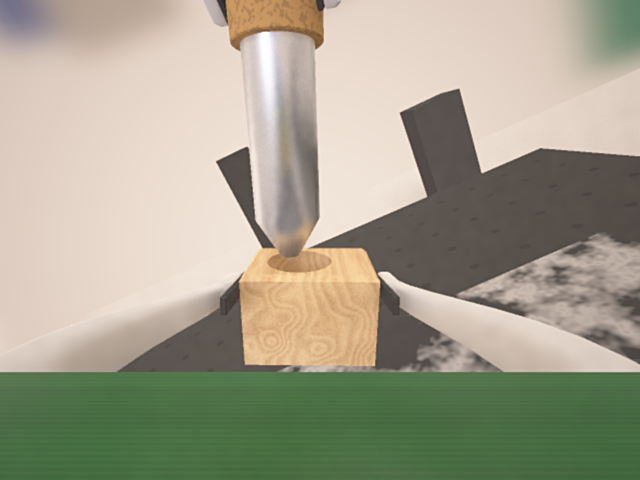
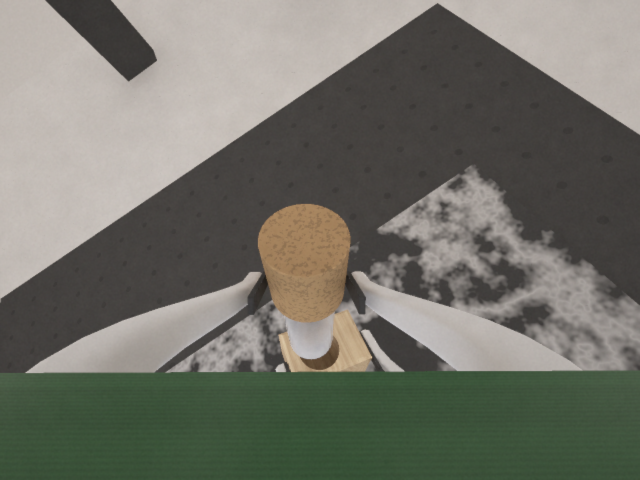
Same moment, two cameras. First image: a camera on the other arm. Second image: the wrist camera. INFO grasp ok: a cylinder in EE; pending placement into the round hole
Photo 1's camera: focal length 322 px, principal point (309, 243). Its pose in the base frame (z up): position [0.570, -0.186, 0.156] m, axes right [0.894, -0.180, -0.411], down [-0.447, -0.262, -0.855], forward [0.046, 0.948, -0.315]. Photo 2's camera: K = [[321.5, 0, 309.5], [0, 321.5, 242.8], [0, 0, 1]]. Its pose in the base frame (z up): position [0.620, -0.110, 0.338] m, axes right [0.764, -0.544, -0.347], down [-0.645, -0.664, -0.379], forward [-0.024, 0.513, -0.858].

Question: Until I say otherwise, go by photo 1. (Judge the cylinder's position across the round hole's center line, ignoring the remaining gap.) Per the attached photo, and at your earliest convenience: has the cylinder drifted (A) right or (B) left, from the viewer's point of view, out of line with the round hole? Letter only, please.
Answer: B

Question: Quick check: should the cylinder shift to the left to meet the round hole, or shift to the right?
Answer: It should shift to the right.

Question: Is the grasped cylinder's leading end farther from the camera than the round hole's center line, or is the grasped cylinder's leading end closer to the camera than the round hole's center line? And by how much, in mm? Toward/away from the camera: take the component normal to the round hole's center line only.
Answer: farther, 3.8 mm

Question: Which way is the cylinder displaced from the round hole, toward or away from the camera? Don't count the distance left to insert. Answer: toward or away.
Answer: away

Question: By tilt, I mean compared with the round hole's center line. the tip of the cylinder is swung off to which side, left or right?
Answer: right

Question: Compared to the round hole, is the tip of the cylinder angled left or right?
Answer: Right.
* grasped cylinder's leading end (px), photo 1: (290, 254)
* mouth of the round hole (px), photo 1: (299, 260)
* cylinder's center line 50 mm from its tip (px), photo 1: (283, 145)
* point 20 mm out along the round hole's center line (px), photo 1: (298, 219)
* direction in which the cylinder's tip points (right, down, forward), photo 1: [0.04, 0.96, 0.28]
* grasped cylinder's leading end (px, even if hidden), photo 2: (311, 345)
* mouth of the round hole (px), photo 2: (318, 348)
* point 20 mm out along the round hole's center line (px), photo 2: (319, 339)
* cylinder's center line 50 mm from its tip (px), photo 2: (309, 318)
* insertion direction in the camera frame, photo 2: [-0.01, 0.60, 0.80]
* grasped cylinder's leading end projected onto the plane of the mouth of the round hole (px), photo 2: (311, 346)
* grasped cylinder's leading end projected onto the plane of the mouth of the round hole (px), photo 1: (290, 258)

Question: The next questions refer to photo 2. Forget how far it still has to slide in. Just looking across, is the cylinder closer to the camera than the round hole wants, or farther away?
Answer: farther away
